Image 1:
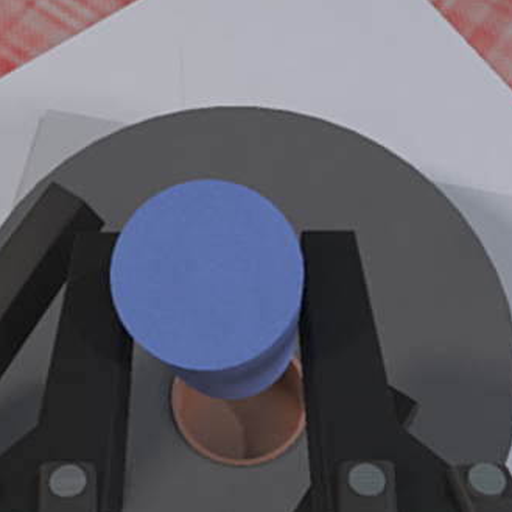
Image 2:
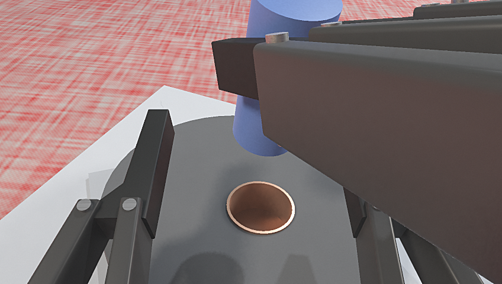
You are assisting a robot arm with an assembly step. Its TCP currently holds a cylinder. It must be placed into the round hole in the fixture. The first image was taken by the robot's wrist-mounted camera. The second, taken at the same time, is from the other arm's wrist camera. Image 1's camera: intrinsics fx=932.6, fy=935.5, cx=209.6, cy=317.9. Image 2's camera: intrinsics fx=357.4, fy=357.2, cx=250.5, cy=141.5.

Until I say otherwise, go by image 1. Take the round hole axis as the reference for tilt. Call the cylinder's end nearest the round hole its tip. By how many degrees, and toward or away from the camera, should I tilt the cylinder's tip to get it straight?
11 degrees, toward the camera.

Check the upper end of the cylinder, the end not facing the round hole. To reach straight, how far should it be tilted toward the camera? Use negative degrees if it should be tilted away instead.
-11°

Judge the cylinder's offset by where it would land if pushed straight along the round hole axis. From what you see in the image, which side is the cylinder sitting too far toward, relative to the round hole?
The left

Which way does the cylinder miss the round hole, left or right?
left

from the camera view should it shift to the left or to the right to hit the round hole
to the right

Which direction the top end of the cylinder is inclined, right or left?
It is inclined to the left.

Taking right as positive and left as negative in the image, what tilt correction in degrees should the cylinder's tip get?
-3°
